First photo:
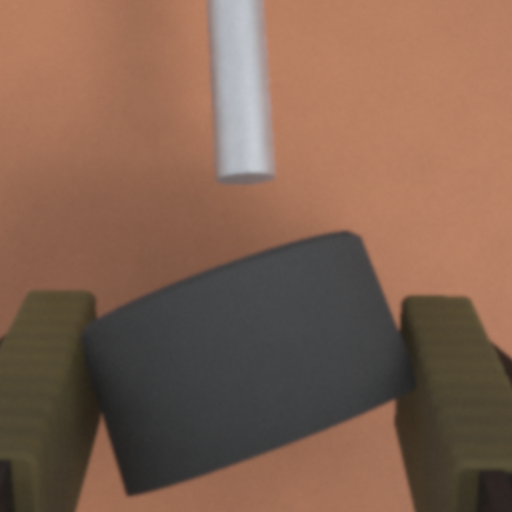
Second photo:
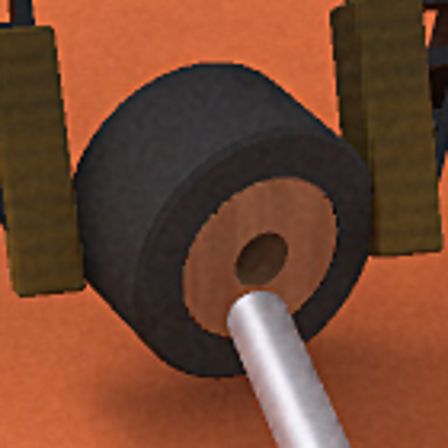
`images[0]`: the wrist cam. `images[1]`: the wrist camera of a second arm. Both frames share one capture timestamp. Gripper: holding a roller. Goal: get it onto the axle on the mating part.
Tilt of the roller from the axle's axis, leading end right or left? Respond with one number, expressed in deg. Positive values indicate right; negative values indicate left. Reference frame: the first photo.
-17

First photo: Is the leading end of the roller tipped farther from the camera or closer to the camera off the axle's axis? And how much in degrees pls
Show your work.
If it were straight, the roller would be seen about 85° from end-on
It's seen about 84° from end-on
Its back end leans 85 - 84 = 1° closer to the camera, so its leading end points farther from the camera
So: 1° farther

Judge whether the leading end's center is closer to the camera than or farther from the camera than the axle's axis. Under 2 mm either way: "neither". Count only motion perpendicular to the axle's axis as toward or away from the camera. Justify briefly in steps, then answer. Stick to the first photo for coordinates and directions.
The first photo: leading end at (220, 283), axle at (245, 178)
The second photo: leading end at (261, 259), axle at (257, 317)
Let g be the gap along the axis, d the offset away from the first photo's camera, and s the offset to the right in the first photo
s ≈ -3.7 mm
In the first photo it looks 12.1 mm out along the axis: 0.98 g + 0.2 d = 12.1
In the second photo it looks 6.2 mm out along the axis: 0.62 g - 0.75 d + 0.24 s = 6.2
Solving: g = 12.2 mm, d = 0.6 mm
So: neither
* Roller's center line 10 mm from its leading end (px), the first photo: (249, 365)
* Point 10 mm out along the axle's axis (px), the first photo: (250, 261)
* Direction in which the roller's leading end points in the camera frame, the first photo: [-0.34, -0.90, 0.27]
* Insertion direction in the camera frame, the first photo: [-0.05, -0.96, 0.28]
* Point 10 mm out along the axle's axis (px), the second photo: (236, 270)
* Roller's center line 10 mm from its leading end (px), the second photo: (220, 220)
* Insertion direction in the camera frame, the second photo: [0.27, 0.67, -0.69]
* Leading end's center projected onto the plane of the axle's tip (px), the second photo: (287, 316)
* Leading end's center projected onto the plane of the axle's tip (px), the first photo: (215, 181)
